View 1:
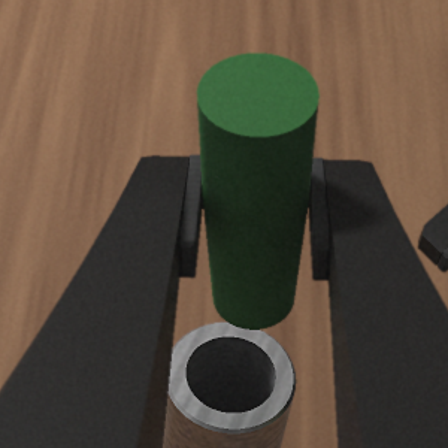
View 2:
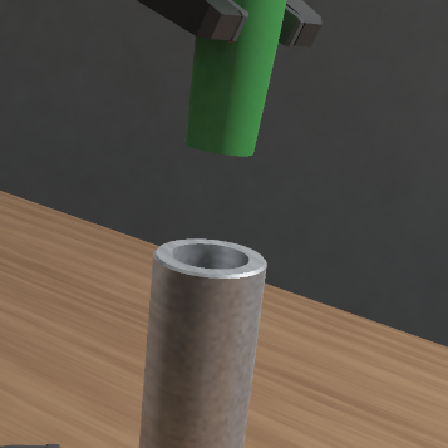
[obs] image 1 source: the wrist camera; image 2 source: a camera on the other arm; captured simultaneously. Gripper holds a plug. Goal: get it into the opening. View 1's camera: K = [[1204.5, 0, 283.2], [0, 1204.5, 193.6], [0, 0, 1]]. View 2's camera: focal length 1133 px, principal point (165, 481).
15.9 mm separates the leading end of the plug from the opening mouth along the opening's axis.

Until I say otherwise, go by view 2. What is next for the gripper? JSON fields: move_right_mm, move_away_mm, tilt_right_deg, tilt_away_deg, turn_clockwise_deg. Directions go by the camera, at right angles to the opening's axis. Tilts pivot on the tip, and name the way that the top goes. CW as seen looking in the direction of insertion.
{"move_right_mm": 0.3, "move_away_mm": 1.1, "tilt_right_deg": -4, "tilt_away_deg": -5, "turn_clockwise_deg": 0}
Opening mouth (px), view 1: (231, 374)
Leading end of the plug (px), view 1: (253, 296)
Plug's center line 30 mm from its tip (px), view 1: (257, 112)
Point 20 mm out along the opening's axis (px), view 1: (249, 276)
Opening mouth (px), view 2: (210, 256)
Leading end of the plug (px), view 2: (219, 148)
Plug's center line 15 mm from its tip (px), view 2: (237, 34)
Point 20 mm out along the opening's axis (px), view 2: (224, 116)
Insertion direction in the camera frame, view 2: [-0.08, 0.87, 0.49]
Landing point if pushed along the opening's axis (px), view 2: (208, 258)
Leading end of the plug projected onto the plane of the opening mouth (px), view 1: (239, 371)

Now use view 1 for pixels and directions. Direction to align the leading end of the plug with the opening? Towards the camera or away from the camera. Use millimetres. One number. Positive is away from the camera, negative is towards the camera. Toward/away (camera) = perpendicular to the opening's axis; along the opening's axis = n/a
-0.6
